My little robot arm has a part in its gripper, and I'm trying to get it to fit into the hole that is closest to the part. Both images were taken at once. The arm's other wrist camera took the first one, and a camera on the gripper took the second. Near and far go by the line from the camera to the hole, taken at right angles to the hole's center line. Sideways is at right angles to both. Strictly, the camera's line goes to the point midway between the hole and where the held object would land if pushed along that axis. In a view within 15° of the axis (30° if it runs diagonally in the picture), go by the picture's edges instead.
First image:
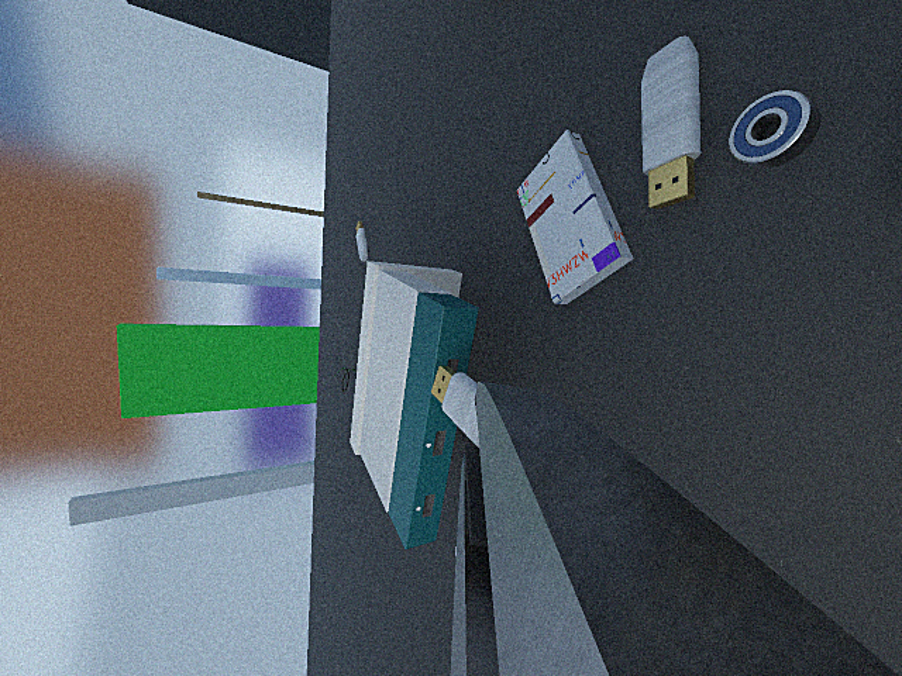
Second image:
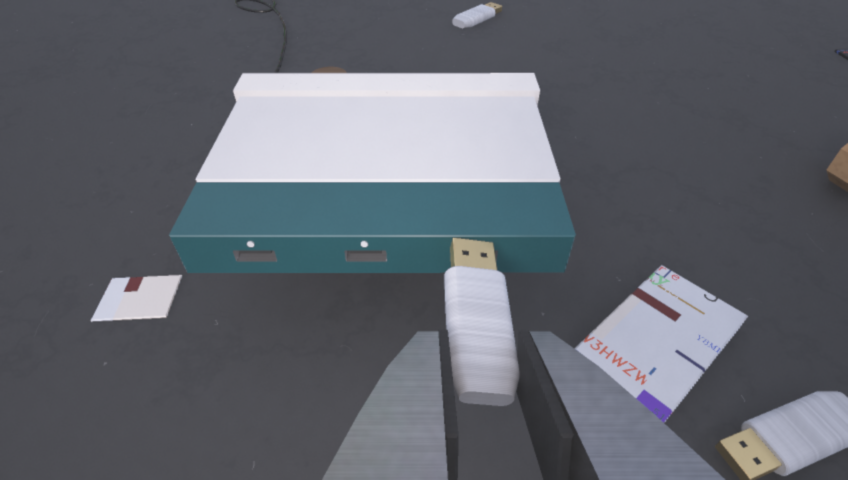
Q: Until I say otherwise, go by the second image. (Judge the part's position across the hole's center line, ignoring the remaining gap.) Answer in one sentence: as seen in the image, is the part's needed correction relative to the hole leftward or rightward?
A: Its needed correction is rightward.
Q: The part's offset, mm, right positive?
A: -1.2 mm
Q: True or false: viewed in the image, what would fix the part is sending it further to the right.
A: True
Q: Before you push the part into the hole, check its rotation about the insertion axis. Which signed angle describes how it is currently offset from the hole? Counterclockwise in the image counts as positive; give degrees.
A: -10°
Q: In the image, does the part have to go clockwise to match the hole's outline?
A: No.
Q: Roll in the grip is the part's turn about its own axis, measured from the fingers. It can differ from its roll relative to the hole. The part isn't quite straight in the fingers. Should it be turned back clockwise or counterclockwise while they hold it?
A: It should be turned back counterclockwise, 10 degrees.
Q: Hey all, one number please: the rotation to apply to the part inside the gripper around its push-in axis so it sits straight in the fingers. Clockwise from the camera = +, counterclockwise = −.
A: -10°
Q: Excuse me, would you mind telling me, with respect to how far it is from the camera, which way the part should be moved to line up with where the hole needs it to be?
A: Farther from the camera
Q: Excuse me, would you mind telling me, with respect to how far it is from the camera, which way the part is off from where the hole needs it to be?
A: Too near the camera
